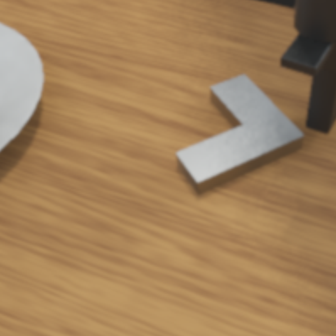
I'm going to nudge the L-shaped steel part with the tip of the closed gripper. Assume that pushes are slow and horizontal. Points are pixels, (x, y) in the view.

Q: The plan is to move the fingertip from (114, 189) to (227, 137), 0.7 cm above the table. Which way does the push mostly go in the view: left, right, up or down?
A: right

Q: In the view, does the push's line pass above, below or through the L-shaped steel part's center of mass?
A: Through it

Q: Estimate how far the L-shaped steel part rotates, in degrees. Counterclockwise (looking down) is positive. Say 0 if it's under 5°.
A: 0
